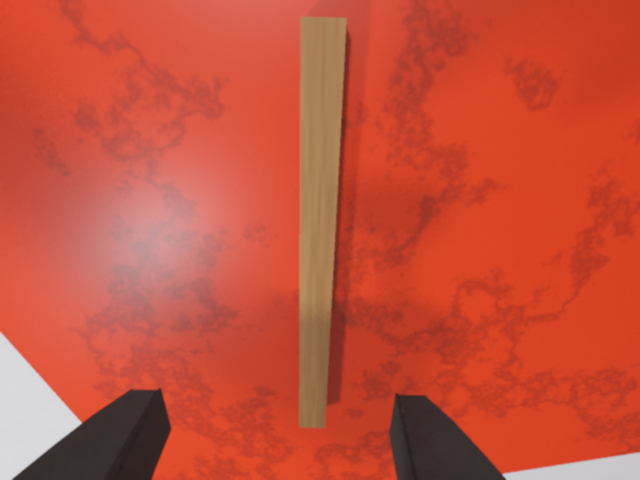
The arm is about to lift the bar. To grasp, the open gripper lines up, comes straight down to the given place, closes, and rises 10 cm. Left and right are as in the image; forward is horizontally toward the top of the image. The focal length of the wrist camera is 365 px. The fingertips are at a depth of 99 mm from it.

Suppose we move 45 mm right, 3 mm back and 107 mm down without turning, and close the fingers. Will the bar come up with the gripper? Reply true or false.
false

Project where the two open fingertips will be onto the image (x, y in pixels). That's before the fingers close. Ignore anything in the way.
(328, 239) and (442, 241)

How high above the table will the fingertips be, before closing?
10 mm
